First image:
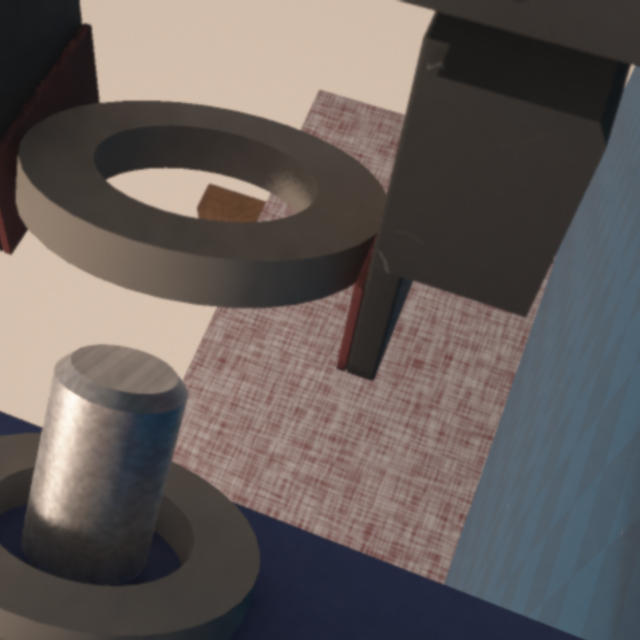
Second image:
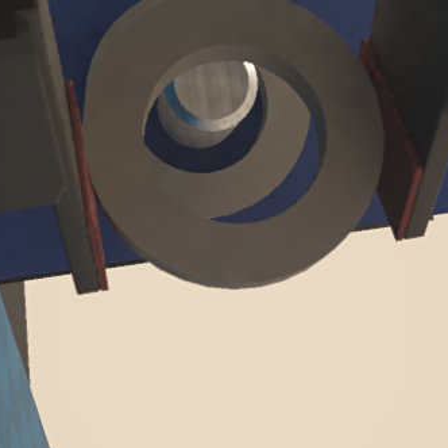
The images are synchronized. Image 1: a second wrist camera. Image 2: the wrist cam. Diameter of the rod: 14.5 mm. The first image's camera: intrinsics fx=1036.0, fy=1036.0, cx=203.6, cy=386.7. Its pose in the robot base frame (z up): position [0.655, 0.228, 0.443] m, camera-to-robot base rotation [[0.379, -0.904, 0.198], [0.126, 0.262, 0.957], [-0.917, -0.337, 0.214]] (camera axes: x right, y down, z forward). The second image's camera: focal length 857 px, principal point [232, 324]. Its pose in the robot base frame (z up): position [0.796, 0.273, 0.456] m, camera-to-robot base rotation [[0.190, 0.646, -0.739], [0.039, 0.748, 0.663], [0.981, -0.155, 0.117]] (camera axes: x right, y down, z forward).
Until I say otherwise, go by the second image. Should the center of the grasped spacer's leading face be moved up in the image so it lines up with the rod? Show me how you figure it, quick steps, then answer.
Leading end at [231, 145], rod at [211, 81]
Gap along the axis ≈ 15.0 mm
Pushed straight on, it lands at [218, 158]
Its miss has a component of 76.9 px down in the image
Scale that way ≈ 6.68 px/mm
Offset = 76.9 / 6.68 = 11.5 mm
Final answer: Yes

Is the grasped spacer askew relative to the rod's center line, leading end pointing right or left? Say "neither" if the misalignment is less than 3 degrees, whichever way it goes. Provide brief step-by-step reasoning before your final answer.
Leading end at [231, 145]
10 mm back along its center line: [240, 120]
If it were straight, that would be at [241, 135]
The difference has a component of 1.2 px left
At about 7.97 px/mm, that's 1.2 / 7.97 = 0.2 mm
Its rear end leans asin(0.2 / 10) = 1° that way, so its leading end points right
Final answer: neither

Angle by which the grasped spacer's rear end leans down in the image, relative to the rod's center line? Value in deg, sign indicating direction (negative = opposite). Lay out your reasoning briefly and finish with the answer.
Leading end at [231, 145]
10 mm back along its center line: [240, 120]
If it were straight, that would be at [241, 135]
The difference has a component of 15.7 px up in the image
At about 8.19 px/mm, that's 15.7 / 8.19 = 1.9 mm
Its rear end leans asin(1.9 / 10) = 11° that way, so its leading end points down in the image
Final answer: -11

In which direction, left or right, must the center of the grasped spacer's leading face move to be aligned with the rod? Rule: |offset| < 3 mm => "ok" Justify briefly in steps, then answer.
Leading end at [231, 145], rod at [211, 81]
Gap along the axis ≈ 15.0 mm
Pushed straight on, it lands at [218, 158]
Its miss has a component of 6.9 px right
Scale that way ≈ 6.52 px/mm
Offset = 6.9 / 6.52 = 1.1 mm
Final answer: ok
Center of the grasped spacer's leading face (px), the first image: [199, 214]
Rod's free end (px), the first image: [124, 368]
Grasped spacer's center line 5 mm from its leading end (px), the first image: [206, 172]
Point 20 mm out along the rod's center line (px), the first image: [165, 184]
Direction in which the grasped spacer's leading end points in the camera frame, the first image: [-0.15, 0.81, 0.57]
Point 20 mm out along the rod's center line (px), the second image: [228, 50]
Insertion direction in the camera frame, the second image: [-0.13, -0.08, 0.99]
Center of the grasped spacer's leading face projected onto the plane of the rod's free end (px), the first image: [169, 339]
